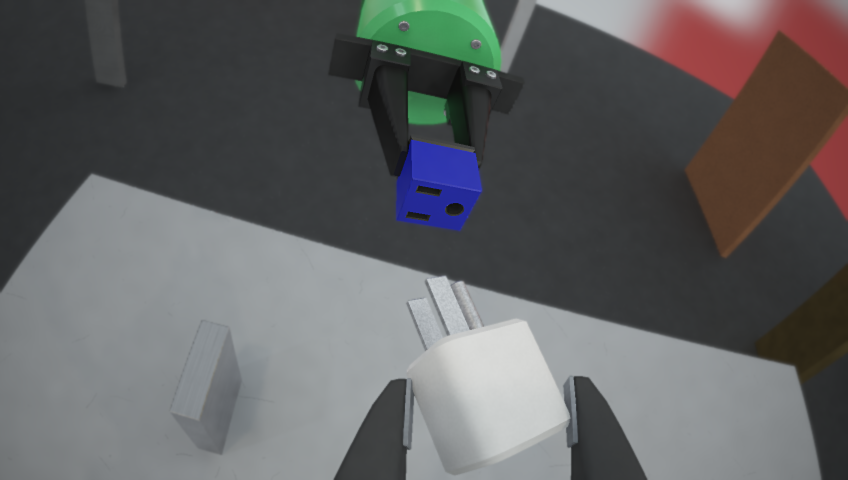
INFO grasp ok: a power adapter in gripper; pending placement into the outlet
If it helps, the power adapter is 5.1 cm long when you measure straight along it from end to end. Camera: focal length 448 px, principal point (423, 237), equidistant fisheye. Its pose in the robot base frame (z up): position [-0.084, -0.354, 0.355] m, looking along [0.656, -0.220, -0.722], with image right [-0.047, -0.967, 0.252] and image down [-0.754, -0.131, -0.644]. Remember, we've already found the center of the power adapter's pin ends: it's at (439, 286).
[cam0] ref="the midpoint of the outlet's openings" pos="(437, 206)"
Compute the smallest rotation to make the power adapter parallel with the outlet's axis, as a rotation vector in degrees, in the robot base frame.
[1, 4, -21]
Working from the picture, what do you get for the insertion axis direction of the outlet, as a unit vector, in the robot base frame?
[1.00, 0.00, 0.05]
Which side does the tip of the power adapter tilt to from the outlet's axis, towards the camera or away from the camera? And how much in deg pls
towards, 11°
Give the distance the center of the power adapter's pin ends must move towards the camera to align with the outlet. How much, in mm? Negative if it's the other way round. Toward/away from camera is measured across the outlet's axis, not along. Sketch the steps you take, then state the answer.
Tip at (439, 286), outlet at (437, 206)
Gap along the axis ≈ 32.0 mm
Pushed straight in, it lands at (434, 204)
Its miss has a component of 2.5 px towards the camera
Scale that way ≈ 2.03 px/mm
Offset = 2.5 / 2.03 = 1.2 mm
Final answer: -1.2
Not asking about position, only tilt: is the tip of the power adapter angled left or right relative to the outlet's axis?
left
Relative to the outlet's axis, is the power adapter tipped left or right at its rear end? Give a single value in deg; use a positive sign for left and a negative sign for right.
-18
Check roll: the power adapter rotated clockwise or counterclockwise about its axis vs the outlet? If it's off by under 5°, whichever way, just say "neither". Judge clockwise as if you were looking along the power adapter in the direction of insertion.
clockwise
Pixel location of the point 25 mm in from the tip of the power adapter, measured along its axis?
(474, 365)
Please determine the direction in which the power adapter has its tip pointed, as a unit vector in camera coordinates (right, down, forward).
[-0.36, -0.82, 0.44]
